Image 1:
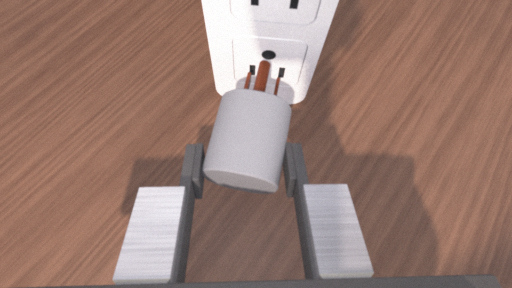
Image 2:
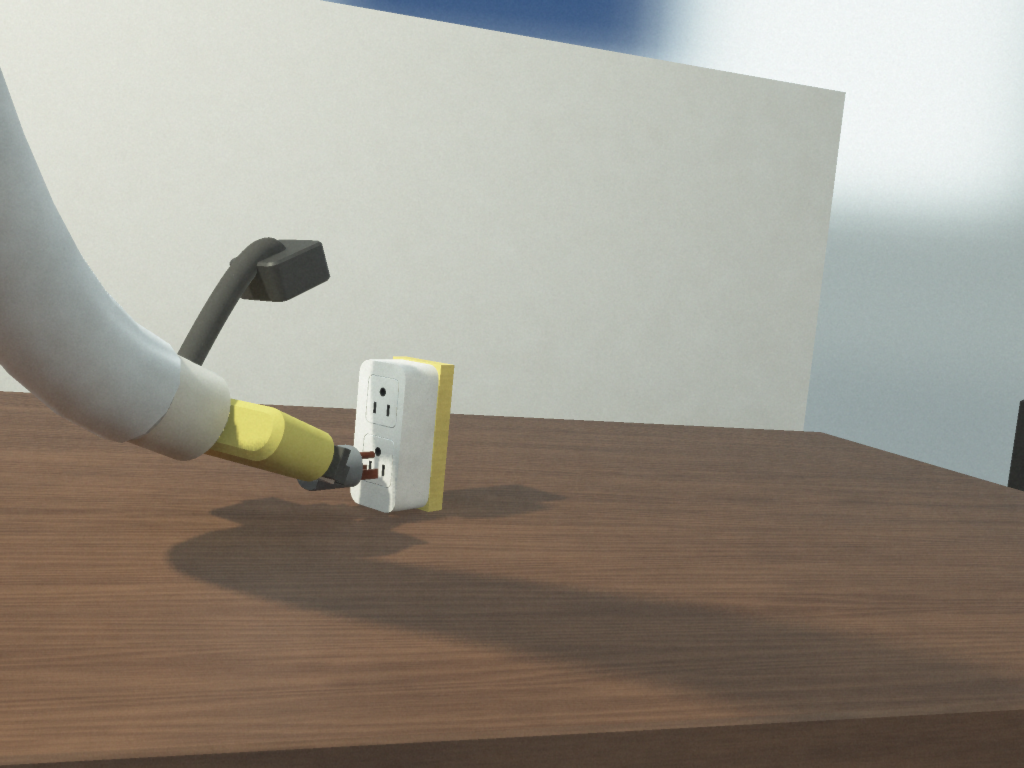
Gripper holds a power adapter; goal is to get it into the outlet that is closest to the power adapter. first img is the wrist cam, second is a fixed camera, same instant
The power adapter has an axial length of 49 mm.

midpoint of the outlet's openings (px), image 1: (267, 64)
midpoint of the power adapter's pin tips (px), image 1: (264, 71)
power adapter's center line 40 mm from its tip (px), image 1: (244, 159)
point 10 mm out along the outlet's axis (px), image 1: (266, 84)
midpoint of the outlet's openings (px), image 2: (377, 460)
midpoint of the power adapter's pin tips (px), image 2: (372, 463)
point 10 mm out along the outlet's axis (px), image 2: (365, 461)
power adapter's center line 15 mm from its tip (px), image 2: (353, 465)
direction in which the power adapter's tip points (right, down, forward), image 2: [0.73, -0.02, 0.68]
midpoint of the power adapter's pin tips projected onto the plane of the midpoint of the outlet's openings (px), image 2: (375, 463)
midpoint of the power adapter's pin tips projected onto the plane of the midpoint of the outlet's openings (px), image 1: (264, 66)
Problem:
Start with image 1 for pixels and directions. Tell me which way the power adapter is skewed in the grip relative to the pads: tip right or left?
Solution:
right
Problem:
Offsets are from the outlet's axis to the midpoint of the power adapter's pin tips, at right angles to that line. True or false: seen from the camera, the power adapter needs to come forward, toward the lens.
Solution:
True
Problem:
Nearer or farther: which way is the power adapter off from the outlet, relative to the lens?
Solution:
Farther
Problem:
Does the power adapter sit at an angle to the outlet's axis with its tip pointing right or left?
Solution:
right
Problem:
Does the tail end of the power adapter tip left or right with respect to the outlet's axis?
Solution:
left
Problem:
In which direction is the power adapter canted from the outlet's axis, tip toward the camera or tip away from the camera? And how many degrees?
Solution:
toward, 0.9 deg
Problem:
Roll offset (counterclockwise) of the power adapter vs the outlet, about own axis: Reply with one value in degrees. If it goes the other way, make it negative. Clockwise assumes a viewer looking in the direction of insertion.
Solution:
0.0
